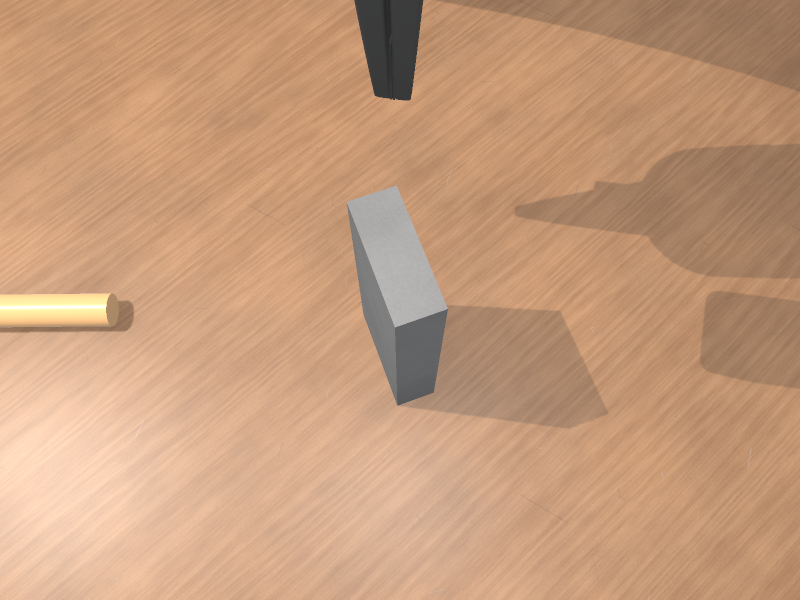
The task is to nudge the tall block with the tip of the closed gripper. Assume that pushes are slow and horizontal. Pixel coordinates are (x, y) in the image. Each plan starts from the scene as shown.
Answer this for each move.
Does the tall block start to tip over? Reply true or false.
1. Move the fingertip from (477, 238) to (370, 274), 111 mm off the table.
true
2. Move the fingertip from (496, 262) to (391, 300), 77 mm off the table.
true
